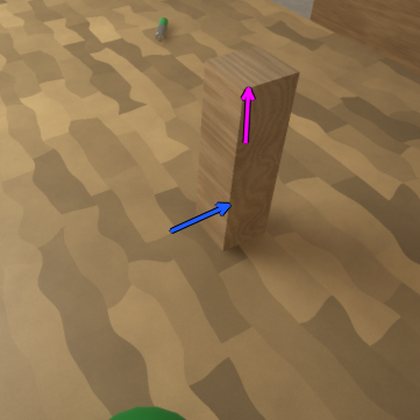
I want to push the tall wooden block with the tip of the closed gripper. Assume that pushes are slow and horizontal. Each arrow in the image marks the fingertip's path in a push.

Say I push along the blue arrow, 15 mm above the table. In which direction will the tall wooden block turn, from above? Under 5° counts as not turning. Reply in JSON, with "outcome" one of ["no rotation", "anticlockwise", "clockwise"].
{"outcome": "clockwise"}
